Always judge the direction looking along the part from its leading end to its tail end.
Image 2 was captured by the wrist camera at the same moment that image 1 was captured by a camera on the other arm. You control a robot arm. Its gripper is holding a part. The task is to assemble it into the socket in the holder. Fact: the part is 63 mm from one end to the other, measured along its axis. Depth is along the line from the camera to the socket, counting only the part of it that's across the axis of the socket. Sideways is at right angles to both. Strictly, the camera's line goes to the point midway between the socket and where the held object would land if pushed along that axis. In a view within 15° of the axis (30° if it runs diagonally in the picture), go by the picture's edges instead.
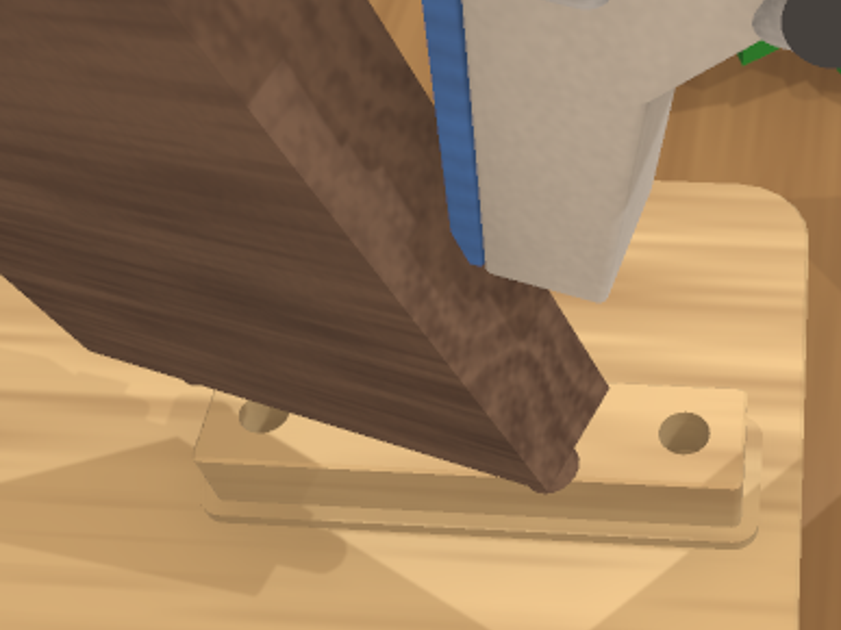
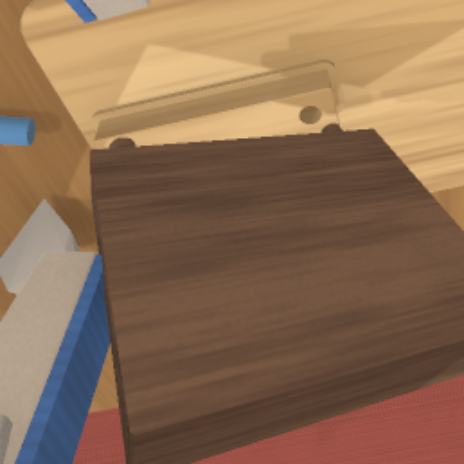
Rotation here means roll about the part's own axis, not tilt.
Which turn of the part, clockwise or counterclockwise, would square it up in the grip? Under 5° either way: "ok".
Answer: clockwise

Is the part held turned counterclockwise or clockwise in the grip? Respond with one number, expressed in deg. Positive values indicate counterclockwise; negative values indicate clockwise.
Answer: 11

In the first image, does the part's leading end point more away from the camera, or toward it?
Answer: away
